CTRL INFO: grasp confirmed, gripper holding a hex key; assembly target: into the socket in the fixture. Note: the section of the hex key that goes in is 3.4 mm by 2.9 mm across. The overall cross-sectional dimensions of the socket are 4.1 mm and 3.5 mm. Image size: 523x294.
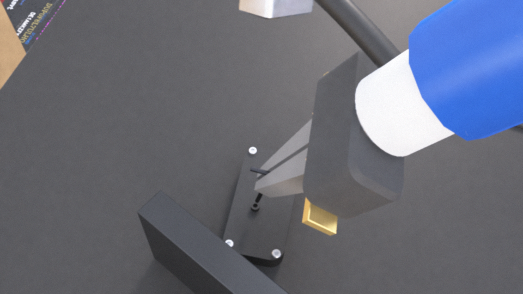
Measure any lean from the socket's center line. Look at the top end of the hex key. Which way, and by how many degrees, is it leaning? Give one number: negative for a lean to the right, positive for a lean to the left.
-12°
